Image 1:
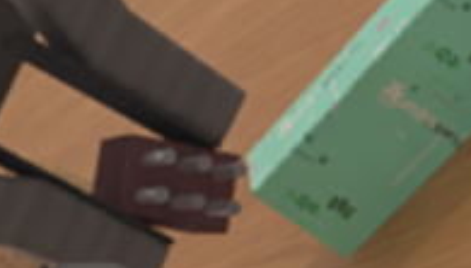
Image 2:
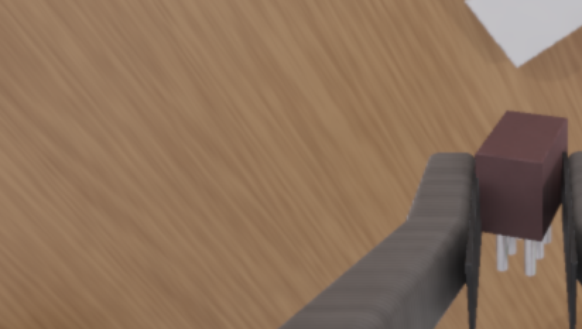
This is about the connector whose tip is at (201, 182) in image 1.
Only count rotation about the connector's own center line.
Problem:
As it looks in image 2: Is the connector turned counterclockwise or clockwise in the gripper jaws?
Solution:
Clockwise
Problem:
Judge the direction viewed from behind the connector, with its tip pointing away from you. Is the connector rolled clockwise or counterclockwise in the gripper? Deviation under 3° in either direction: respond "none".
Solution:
Clockwise
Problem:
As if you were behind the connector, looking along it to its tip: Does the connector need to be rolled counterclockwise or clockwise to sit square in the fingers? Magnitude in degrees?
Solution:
17° counterclockwise
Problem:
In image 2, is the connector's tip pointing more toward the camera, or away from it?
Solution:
Away
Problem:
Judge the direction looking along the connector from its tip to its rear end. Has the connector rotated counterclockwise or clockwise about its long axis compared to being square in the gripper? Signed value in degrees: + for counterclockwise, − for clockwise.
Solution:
17
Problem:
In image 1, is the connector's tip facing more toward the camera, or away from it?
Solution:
Toward
